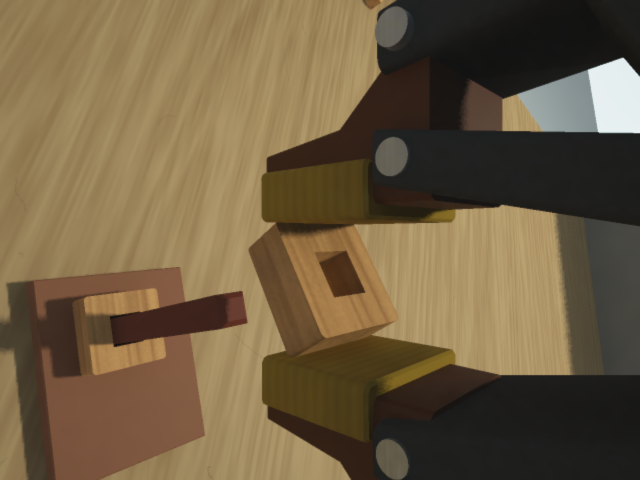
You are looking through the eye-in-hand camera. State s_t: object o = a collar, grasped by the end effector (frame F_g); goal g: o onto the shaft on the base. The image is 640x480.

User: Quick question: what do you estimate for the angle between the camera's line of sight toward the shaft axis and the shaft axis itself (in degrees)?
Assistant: 36.3 deg
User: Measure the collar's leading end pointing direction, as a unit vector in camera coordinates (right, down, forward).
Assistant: [-0.63, 0.51, 0.58]
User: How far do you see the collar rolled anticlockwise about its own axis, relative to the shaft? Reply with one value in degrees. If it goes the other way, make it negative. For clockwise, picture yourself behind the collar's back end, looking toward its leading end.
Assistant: -1.8
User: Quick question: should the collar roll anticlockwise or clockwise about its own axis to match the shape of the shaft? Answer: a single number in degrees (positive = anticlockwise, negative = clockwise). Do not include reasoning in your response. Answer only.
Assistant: 1.8
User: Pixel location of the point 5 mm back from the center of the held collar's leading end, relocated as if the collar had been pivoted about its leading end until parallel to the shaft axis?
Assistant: (329, 291)
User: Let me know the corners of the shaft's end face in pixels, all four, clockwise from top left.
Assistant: (224, 299), (242, 296), (245, 318), (227, 321)
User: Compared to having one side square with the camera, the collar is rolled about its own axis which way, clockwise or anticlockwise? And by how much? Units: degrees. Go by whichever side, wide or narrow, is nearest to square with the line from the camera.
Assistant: Clockwise, 18.9 deg
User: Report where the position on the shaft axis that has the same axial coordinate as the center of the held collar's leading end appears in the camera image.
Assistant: (297, 297)
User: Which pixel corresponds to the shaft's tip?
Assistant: (235, 308)
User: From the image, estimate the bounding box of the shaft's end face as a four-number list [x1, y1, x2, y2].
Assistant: [224, 296, 245, 321]
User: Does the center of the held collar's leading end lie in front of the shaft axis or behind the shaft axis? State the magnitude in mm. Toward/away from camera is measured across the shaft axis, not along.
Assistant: Behind, 3 mm
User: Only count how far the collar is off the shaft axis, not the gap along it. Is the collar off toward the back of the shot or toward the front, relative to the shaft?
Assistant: Toward the back
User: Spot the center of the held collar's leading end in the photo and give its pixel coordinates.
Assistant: (309, 295)
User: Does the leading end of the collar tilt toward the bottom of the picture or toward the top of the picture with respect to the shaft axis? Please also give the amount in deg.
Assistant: Down, 18.6 deg
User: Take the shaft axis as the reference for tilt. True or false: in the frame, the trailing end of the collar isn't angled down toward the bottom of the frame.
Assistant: True
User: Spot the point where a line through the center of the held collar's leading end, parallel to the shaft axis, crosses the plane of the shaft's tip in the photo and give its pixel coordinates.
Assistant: (246, 306)
